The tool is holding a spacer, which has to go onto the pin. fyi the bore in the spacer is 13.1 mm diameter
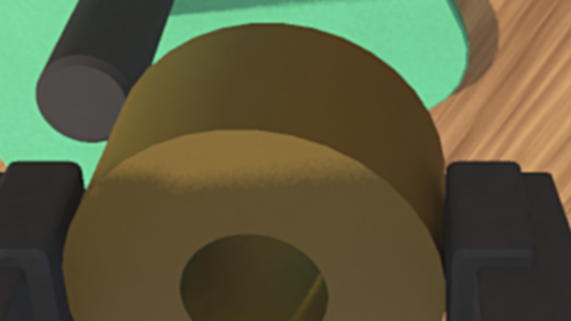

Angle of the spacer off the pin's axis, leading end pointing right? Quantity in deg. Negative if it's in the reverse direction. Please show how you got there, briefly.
Leading end at (279, 171)
20 mm back along its center line: (254, 294)
If it were straight, that would be at (262, 292)
The difference has a component of 7.7 px left
At about 11.35 px/mm, that's 7.7 / 11.35 = 0.7 mm
Its tail end leans asin(0.7 / 20) = 2° that way, so its leading end points right
Final answer: 2
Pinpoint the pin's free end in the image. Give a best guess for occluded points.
(84, 103)
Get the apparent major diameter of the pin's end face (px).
88 px
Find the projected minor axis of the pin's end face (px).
72 px
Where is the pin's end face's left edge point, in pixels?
(41, 91)
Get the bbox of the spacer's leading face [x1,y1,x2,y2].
[114, 21, 445, 301]
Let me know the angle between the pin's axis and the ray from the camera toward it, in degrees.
32°
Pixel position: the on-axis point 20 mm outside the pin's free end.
(40, 204)
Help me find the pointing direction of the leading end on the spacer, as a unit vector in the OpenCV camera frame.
[0.04, -0.55, 0.83]
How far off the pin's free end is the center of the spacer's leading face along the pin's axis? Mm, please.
12.4 mm
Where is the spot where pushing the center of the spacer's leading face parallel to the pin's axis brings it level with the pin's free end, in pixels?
(287, 112)
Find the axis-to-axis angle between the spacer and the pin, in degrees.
2°
